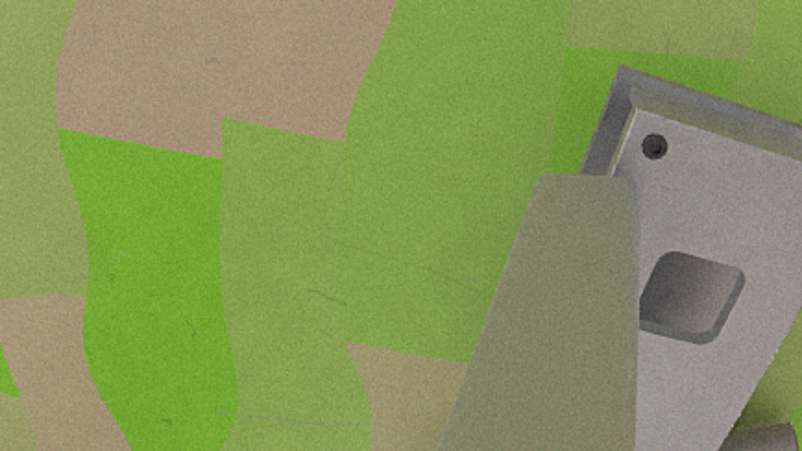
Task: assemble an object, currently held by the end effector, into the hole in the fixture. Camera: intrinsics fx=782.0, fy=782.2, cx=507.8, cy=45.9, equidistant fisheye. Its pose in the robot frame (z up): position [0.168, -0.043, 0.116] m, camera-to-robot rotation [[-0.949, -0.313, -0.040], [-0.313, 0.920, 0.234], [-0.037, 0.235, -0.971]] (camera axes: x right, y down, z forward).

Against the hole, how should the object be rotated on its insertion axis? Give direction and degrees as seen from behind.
Clockwise 18°
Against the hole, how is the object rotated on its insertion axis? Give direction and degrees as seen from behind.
Anticlockwise 18°
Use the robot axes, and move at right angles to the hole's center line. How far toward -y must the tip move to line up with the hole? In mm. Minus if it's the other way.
-13
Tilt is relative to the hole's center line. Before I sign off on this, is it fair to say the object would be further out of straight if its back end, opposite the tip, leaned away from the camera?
No
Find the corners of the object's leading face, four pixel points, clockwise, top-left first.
(536,173), (638,178), (632,270), (535,264)
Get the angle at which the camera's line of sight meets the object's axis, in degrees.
24°
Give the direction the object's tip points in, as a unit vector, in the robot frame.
[-0.13, 0.00, -0.99]
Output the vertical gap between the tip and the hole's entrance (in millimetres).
7 mm
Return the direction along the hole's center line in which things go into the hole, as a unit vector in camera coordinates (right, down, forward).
[0.04, -0.23, 0.97]
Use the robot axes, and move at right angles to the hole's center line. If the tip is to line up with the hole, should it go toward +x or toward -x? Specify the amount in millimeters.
-x, 27 mm
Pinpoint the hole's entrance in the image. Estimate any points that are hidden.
(688,299)
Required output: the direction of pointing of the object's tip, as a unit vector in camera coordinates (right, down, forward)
[0.16, -0.19, 0.97]
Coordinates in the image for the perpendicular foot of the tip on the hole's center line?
(694,318)
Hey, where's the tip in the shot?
(585,223)
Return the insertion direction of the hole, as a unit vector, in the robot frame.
[0.00, 0.00, -1.00]
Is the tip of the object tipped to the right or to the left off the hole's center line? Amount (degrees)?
Right, 6°
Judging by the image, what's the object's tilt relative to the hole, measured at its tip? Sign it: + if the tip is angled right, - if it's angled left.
6°
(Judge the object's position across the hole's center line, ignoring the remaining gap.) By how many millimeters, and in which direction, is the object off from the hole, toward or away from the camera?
26 mm toward the camera
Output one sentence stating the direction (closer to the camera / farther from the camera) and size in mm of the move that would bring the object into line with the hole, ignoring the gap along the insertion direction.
Move it 26 mm farther from the camera.
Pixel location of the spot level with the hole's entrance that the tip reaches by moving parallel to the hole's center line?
(583,206)
